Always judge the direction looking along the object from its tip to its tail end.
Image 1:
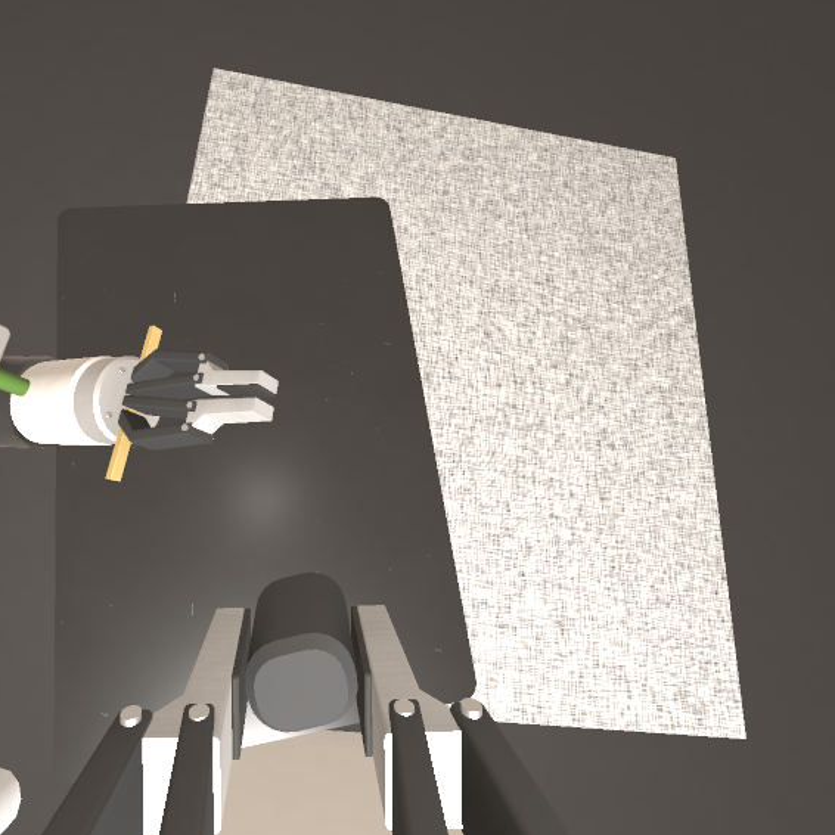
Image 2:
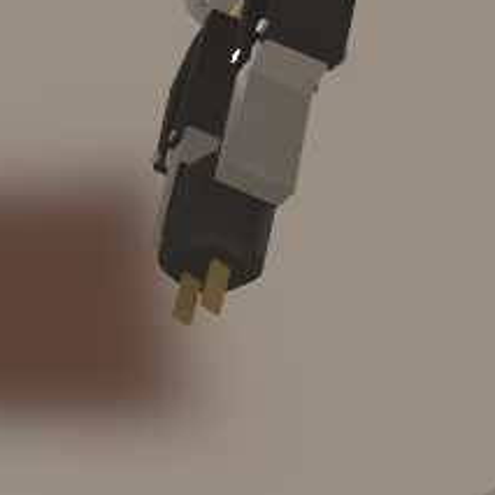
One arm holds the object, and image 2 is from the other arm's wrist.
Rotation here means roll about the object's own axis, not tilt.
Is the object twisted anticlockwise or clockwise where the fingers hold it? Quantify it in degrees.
Clockwise, 13 degrees
